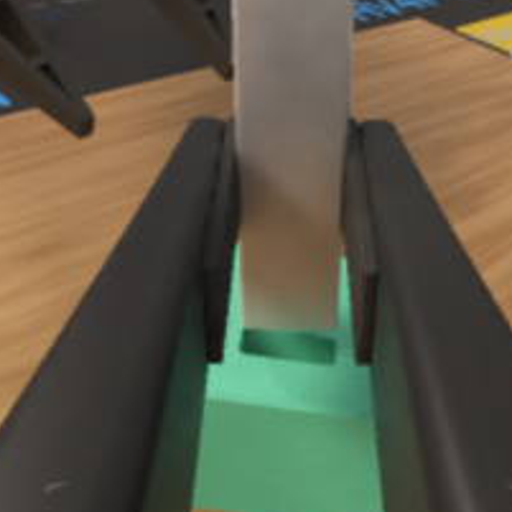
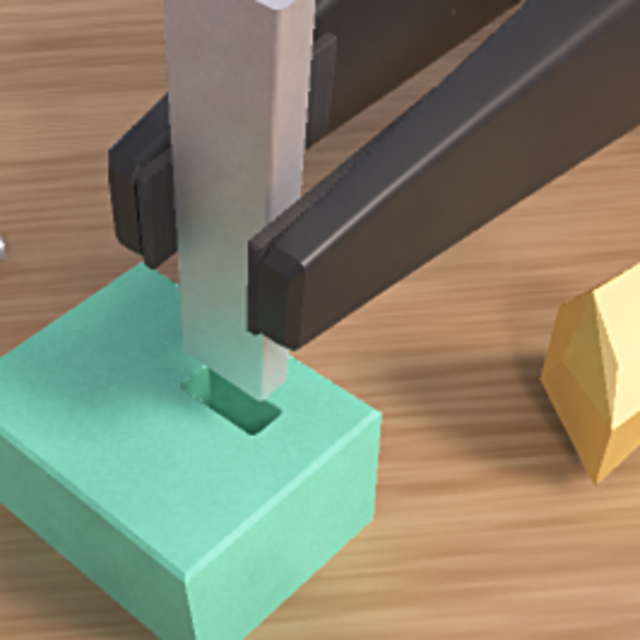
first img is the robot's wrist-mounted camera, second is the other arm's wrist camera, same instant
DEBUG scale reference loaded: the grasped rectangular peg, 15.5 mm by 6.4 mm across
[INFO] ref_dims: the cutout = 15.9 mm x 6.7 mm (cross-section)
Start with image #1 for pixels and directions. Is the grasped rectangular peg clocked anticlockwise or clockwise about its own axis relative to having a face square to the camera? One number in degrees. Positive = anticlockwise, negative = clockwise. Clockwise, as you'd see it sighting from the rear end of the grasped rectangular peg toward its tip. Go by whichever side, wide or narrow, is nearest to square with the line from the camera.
0
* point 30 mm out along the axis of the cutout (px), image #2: (214, 233)
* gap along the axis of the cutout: 7 mm
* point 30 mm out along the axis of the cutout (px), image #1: (311, 194)
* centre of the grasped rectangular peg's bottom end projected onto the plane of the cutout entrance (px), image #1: (285, 348)
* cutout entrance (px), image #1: (288, 345)

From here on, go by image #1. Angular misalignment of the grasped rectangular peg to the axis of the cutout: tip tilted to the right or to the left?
right

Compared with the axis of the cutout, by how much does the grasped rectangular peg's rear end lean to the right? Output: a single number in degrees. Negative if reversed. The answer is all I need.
-6

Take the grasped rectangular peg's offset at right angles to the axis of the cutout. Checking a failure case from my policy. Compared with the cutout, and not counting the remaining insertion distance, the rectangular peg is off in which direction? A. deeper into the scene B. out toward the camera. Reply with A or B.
B

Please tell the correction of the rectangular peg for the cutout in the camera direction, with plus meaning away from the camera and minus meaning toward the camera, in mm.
+1 mm
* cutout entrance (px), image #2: (230, 398)
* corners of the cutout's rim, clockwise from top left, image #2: (179, 385), (209, 362), (283, 411), (252, 436)
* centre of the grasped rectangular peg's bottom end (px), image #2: (234, 362)

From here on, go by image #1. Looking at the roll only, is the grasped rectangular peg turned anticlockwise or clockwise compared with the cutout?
anticlockwise

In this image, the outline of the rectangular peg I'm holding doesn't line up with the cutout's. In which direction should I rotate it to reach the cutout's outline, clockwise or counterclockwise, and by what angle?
Clockwise, 4°.
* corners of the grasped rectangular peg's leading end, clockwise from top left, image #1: (243, 303), (336, 304), (338, 329), (240, 329)
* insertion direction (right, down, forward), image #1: [-0.12, 0.85, 0.51]
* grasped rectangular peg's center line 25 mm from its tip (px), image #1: (291, 183)
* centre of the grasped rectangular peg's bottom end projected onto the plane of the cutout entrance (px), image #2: (237, 396)
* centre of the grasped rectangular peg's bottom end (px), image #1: (289, 316)
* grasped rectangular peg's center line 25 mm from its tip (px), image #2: (235, 227)
